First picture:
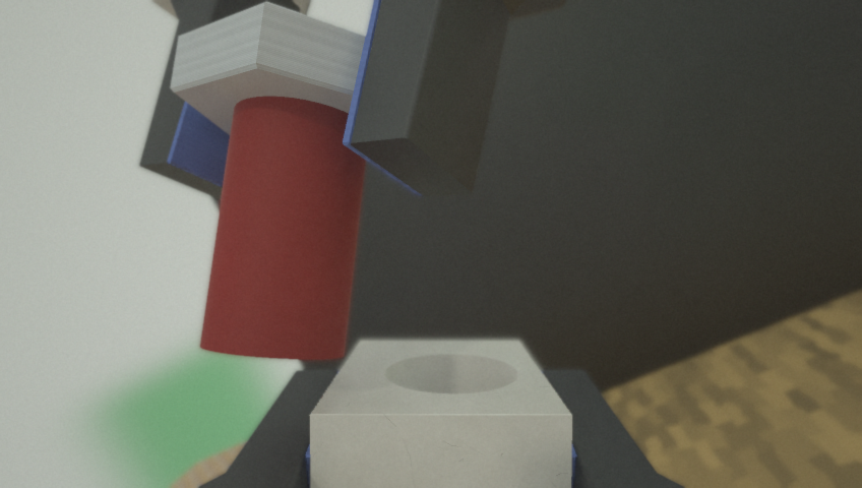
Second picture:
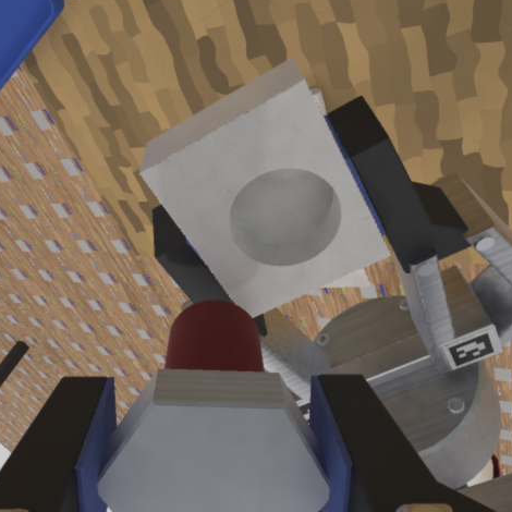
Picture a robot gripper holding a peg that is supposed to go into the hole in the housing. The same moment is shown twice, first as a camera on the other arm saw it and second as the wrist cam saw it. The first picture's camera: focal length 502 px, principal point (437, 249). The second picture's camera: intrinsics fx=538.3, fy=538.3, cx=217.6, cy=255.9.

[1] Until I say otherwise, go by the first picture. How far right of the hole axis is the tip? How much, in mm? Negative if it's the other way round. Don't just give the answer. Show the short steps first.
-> Tip at (274, 350), hole at (451, 371)
Gap along the axis ≈ 8.2 mm
Pushed straight in, it lands at (275, 401)
Its miss has a component of 174.6 px left
Scale that way ≈ 5.78 px/mm
Offset = 174.6 / 5.78 = 30.2 mm
=> -30.2

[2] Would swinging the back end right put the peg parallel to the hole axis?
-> no

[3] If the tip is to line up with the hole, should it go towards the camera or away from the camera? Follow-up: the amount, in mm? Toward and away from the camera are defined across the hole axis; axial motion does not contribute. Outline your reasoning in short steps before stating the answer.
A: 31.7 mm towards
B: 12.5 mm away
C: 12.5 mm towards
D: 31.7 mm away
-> The first picture: tip at (274, 350), hole at (451, 371)
The second picture: tip at (214, 340), hole at (285, 220)
Let g be the gap along the axis, d the offset away from the first picture's camera, and s the offset to the right in the first picture
s ≈ -30.2 mm
In the first picture it looks 2.9 mm out along the axis: 0.96 g + 0.28 d + 0.05 s = 2.9
In the second picture it looks 24.0 mm out along the axis: 0.51 g - 0.79 d - 0.33 s = 24.0
Solving: g = 8.2 mm, d = -12.5 mm
=> B

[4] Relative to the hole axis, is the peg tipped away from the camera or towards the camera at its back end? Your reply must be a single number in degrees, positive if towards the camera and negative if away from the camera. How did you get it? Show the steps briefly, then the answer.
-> If it were straight, the peg would be seen about 76° from end-on
It's seen about 84° from end-on
Its back end leans 84 - 76 = 8° away from the camera, so its tip points towards the camera
=> -8

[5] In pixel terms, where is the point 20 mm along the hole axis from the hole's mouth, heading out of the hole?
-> (451, 266)

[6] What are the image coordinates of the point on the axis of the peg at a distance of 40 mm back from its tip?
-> (305, 108)

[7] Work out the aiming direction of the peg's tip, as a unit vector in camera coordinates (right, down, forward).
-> [-0.09, 0.99, -0.12]

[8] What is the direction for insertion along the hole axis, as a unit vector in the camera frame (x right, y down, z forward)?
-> [0.00, 1.00, 0.05]

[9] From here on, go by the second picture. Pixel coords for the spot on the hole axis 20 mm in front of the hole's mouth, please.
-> (297, 271)

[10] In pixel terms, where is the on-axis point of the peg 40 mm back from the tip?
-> (214, 462)

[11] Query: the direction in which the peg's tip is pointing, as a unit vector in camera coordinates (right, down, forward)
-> [-0.01, -0.38, 0.92]

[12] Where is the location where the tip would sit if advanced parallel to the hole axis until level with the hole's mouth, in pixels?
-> (213, 317)

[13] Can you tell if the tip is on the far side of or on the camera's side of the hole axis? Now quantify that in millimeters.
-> far side, 26.4 mm

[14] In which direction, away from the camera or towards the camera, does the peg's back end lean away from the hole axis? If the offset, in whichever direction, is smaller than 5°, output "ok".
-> towards
